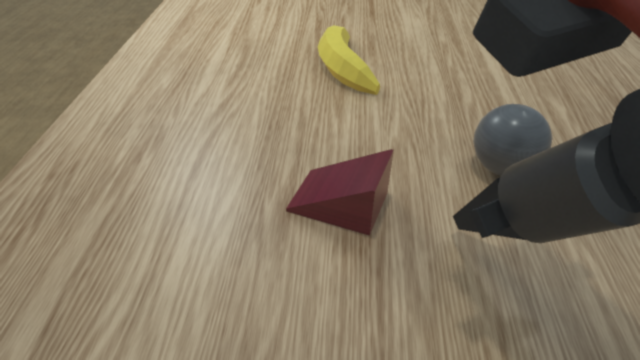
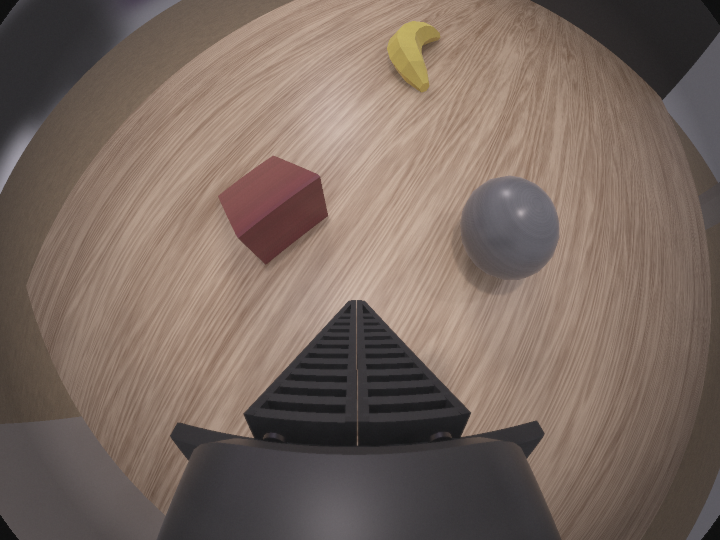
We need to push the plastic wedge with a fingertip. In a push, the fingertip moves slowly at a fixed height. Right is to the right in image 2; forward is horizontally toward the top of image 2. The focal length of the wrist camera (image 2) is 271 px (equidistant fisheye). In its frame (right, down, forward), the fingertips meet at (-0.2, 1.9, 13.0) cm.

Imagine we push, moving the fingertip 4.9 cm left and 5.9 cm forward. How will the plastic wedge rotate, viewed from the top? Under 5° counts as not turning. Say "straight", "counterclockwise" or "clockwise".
straight

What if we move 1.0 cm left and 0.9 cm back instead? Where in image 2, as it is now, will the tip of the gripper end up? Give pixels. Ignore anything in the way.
(336, 326)
